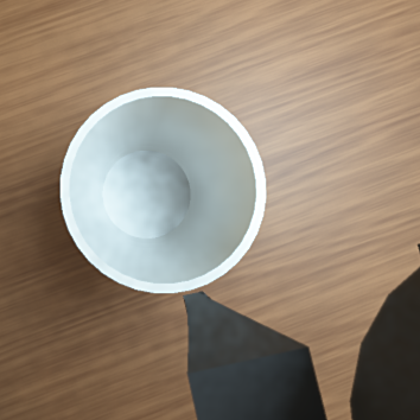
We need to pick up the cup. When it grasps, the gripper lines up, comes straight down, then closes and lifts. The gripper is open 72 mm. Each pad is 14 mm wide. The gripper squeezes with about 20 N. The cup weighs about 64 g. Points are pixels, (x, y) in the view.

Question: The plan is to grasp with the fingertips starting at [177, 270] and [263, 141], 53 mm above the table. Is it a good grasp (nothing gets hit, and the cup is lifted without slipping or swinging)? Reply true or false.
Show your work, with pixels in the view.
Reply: Way in: a finger hits the cup at [188, 281].
Answer: false
